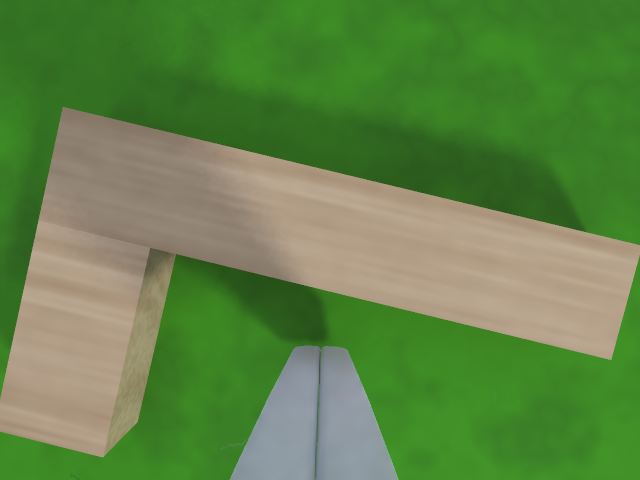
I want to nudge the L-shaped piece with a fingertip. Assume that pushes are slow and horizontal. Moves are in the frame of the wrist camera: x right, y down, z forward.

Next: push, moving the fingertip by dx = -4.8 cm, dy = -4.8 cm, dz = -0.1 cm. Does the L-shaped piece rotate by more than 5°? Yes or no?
Yes

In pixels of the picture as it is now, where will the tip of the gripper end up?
(127, 165)
